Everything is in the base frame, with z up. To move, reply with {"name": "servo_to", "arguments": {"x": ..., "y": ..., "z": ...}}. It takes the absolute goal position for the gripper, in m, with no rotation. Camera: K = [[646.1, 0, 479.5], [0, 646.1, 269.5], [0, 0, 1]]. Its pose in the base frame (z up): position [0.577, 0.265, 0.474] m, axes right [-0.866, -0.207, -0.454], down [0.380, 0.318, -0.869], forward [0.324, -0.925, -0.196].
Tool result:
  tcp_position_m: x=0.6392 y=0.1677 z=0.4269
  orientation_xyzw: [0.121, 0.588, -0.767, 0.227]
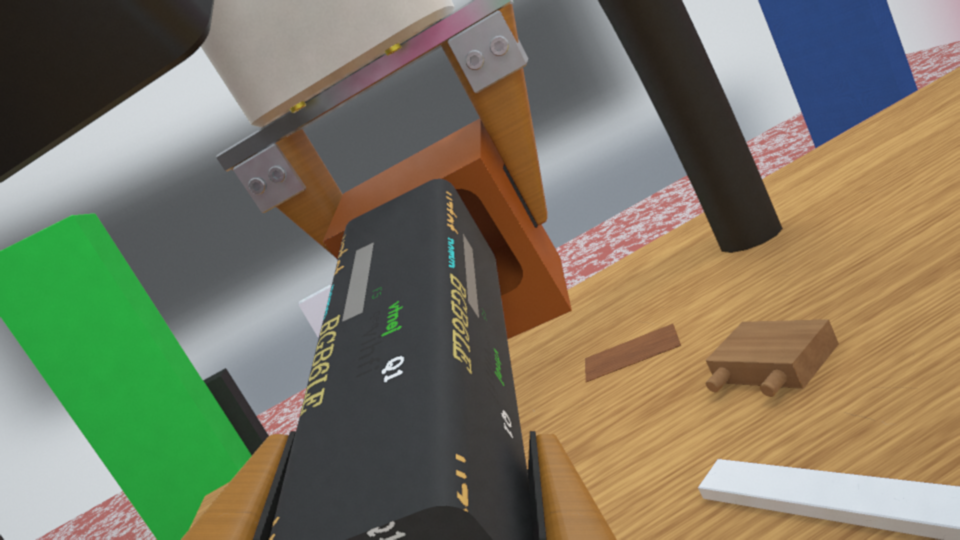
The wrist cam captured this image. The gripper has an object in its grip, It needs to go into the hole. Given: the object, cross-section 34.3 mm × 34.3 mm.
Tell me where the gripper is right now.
x=0.6392 y=0.1677 z=0.4269
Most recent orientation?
[0.121, 0.588, -0.767, 0.227]
